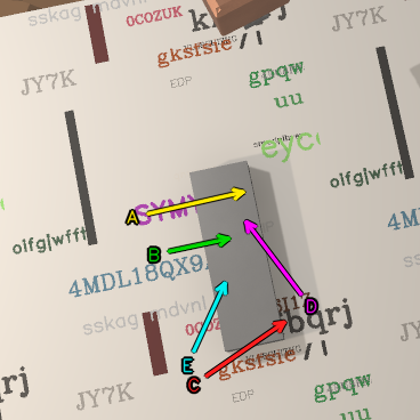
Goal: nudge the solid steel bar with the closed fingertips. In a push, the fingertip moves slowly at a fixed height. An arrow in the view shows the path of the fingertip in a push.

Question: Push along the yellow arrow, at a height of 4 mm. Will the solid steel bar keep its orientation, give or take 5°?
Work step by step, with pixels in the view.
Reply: The push goes from (148, 213) to (243, 192).
In the view, it goes mostly right.
The center of mass is at (237, 256).
The push's line passes above the center of mass.
Pushing right, above the center of mass, turns it clockwise.
Answer: No
